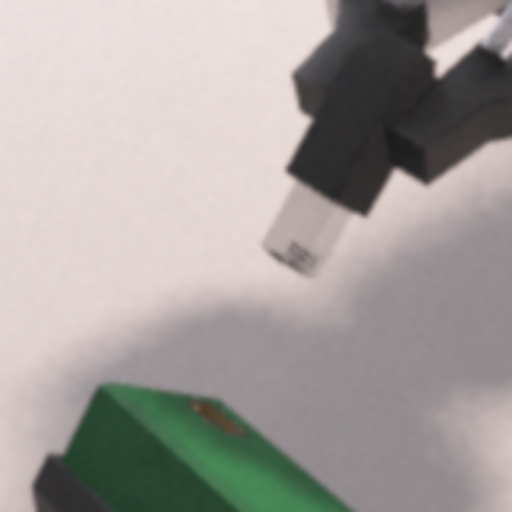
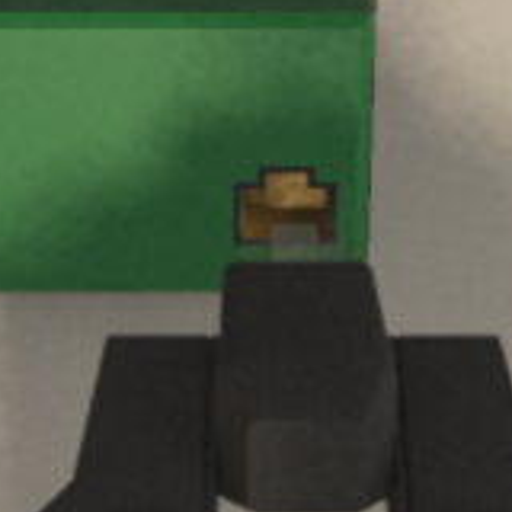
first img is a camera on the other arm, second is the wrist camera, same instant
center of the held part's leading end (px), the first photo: (287, 263)
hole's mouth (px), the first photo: (218, 417)
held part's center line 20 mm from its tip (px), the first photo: (338, 172)
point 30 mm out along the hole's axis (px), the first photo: (286, 297)
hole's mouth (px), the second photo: (285, 214)
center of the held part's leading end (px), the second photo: (293, 268)
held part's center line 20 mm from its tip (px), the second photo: (298, 339)
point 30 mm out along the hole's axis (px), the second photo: (290, 293)
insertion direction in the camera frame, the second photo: [0.00, -0.39, 0.92]
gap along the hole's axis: 3.69 cm
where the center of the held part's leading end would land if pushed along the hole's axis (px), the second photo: (286, 173)
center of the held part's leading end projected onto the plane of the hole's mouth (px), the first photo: (202, 415)
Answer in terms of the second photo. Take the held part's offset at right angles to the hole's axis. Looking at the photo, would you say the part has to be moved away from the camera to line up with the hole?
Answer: Yes
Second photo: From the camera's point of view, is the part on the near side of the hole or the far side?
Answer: The near side.
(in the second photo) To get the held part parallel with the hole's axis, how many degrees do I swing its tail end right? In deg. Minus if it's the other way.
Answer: 0.0
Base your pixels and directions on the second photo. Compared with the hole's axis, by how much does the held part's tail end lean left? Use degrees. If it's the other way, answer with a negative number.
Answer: 0.0
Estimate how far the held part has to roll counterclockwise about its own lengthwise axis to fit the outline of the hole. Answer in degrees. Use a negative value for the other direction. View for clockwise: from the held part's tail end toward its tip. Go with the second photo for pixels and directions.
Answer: 0.0
